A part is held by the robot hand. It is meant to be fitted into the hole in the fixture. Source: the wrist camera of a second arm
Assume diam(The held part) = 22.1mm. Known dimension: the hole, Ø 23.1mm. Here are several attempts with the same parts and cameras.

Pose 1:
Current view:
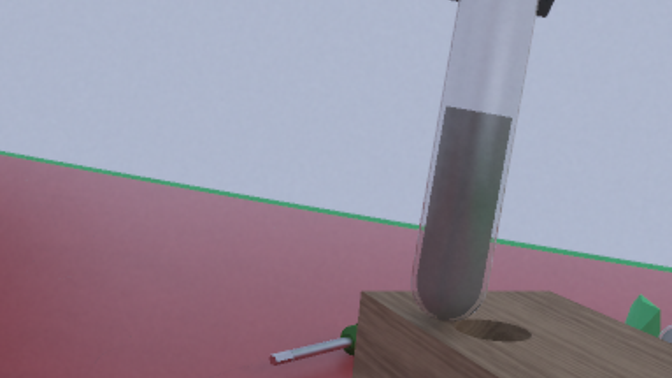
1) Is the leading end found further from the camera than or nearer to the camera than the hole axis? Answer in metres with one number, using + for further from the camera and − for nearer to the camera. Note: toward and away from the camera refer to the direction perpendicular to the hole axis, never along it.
-0.003
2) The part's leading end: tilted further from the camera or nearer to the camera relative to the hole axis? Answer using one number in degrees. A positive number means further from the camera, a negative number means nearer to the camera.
-1
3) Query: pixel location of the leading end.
(442, 319)
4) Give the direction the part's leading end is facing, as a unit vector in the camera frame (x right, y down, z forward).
[-0.17, 0.98, 0.10]
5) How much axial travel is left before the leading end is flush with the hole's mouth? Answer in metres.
0.002 m

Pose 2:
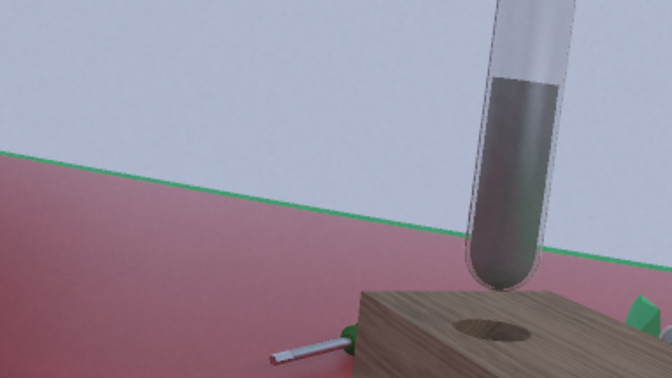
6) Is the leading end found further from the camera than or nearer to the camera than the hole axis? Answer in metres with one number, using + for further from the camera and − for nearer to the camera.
0.000
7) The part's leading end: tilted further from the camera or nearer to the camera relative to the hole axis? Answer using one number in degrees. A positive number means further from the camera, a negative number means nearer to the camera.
0
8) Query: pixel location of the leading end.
(497, 290)
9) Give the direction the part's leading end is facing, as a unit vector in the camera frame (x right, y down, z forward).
[-0.13, 0.98, 0.11]
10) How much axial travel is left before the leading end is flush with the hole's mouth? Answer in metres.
0.012 m

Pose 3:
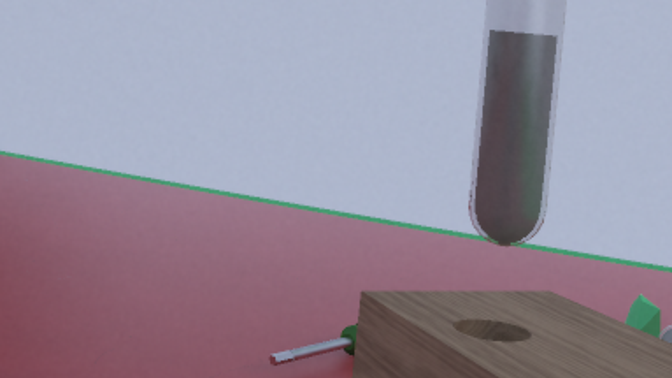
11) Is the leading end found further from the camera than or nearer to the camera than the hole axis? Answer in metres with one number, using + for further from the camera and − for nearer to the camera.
0.000
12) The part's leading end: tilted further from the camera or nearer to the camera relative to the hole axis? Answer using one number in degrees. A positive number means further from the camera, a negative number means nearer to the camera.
4
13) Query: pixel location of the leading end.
(504, 244)
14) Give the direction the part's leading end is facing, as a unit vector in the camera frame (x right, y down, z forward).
[-0.09, 0.98, 0.18]
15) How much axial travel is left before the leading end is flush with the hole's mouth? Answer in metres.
0.025 m
